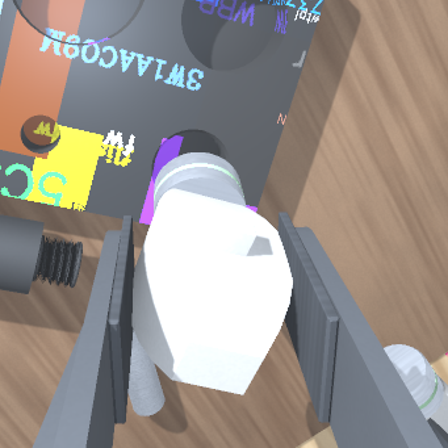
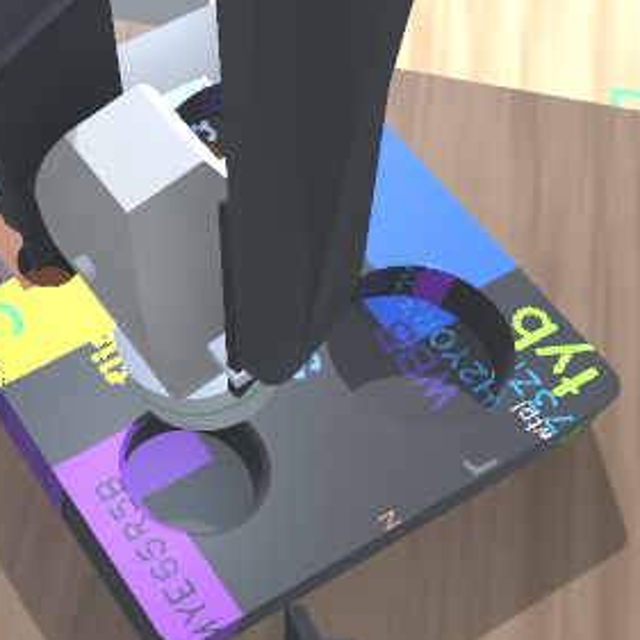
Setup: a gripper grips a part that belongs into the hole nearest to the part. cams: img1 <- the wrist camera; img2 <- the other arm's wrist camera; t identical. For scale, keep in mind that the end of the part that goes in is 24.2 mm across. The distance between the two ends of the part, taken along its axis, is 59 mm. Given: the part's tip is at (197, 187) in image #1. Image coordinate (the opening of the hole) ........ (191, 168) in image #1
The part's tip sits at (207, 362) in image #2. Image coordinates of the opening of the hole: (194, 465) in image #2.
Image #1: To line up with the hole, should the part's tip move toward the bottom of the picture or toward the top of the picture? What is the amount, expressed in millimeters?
2.9 mm down
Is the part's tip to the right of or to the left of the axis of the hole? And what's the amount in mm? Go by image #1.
4.6 mm left
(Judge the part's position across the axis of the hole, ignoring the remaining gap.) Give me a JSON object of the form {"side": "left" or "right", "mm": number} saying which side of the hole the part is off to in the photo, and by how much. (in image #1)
{"side": "left", "mm": 4.6}
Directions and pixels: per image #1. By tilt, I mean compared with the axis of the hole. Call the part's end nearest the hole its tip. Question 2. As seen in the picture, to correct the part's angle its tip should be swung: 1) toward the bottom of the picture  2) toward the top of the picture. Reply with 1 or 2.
1
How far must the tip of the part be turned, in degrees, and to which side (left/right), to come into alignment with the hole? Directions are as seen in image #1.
9.1 degrees, left
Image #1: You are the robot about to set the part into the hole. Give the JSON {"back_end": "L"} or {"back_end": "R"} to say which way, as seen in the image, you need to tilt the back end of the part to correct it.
{"back_end": "R"}
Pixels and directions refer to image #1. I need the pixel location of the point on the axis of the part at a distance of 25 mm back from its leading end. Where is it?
(203, 245)
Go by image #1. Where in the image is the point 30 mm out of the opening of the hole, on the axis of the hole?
(215, 199)
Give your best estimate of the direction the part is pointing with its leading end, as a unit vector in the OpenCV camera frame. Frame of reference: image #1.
[0.02, -0.46, 0.89]
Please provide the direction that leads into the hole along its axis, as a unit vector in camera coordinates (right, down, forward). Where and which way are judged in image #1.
[-0.15, -0.22, 0.96]
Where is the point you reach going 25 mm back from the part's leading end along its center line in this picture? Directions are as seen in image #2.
(181, 288)
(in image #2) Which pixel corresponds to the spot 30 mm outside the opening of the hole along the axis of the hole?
(220, 384)
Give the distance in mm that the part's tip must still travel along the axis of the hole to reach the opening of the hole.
27.4 mm
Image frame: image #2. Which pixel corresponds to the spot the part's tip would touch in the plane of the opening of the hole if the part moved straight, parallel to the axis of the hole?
(185, 439)
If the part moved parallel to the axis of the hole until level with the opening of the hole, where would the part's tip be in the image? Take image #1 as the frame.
(177, 160)
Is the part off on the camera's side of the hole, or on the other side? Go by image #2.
the other side
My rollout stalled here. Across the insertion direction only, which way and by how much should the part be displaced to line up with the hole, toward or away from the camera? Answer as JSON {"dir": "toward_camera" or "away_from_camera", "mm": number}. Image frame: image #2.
{"dir": "toward_camera", "mm": 4.6}
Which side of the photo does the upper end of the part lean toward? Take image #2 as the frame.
The left.
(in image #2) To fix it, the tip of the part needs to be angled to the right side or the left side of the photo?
It needs to be angled to the left side.
